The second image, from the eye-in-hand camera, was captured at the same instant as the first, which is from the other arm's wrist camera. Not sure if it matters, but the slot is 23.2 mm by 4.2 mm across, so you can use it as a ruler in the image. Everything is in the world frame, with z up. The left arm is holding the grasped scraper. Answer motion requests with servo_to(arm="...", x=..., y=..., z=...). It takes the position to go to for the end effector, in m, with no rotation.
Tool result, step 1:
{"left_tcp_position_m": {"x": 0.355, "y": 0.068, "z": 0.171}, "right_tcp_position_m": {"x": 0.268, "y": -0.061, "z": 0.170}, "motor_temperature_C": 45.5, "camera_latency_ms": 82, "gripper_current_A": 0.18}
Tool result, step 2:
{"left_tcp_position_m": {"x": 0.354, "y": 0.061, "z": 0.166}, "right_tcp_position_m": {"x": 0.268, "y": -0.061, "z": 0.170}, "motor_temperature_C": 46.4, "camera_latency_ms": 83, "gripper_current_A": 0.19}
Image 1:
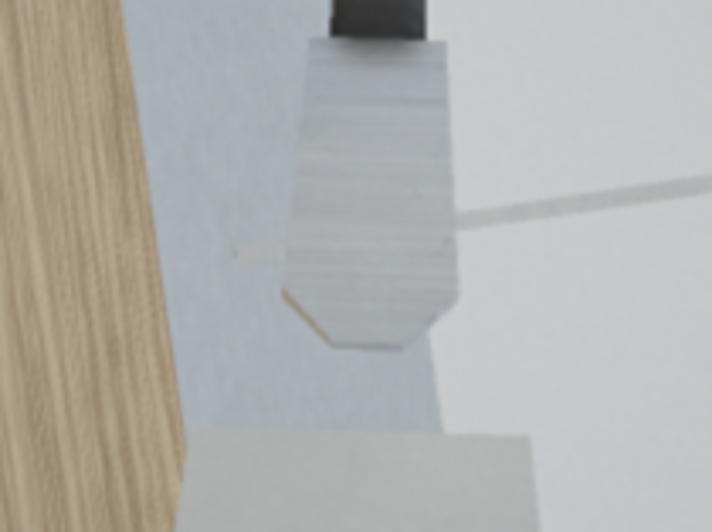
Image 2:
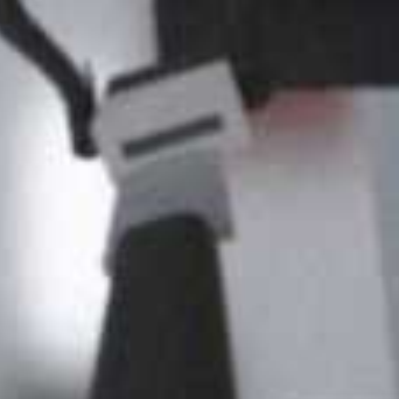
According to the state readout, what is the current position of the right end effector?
{"x": 0.268, "y": -0.061, "z": 0.170}
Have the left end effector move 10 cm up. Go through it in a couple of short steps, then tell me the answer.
Now at {"x": 0.354, "y": 0.061, "z": 0.166}
Move by {"x": 0.000, "y": 0.000, "z": 0.100}
x: 0.354 + 0.000 = 0.354
y: 0.061 + 0.000 = 0.061
z: 0.166 + 0.100 = 0.266
=> servo_to(arm="left", x=0.354, y=0.061, z=0.266)
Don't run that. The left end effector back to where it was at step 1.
servo_to(arm="left", x=0.355, y=0.068, z=0.171)
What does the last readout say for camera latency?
83 ms
